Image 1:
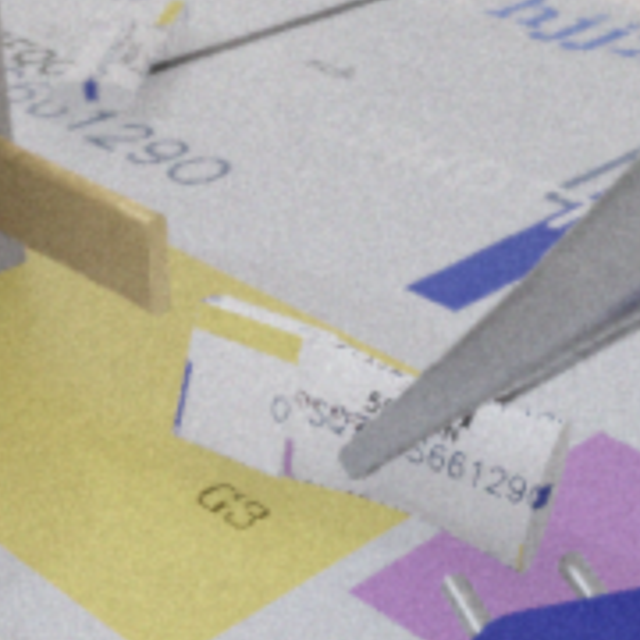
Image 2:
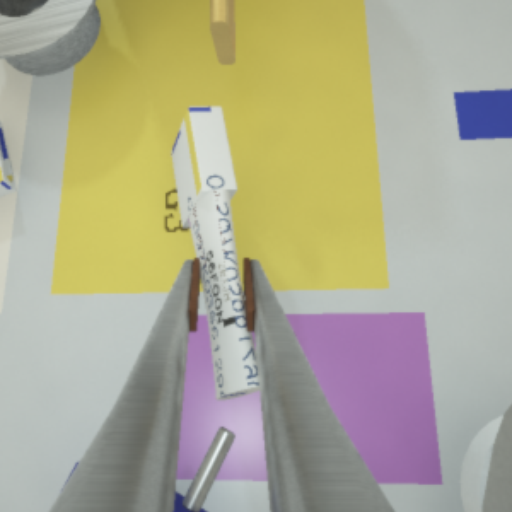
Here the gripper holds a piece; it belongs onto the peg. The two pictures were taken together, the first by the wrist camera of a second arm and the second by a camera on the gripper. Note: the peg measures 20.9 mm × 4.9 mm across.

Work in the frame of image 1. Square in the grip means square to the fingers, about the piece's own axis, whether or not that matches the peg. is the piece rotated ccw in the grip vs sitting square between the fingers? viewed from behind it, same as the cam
no

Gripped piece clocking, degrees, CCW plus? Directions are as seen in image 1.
-14.4°

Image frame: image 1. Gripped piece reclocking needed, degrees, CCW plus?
+14.4°

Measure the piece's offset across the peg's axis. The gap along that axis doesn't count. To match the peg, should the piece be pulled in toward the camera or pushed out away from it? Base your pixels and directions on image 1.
Pushed out

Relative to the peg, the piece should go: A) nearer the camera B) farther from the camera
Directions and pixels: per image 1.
B

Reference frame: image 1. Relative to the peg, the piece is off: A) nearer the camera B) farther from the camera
A

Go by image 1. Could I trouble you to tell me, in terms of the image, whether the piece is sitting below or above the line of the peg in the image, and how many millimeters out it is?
Below, 12.4 mm

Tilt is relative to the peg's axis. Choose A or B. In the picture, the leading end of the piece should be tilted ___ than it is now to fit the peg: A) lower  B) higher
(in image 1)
B

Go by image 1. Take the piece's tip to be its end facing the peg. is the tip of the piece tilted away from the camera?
no

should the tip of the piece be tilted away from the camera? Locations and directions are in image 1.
yes

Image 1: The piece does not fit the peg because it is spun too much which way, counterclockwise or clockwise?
clockwise

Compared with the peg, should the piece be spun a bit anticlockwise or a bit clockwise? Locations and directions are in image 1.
anticlockwise
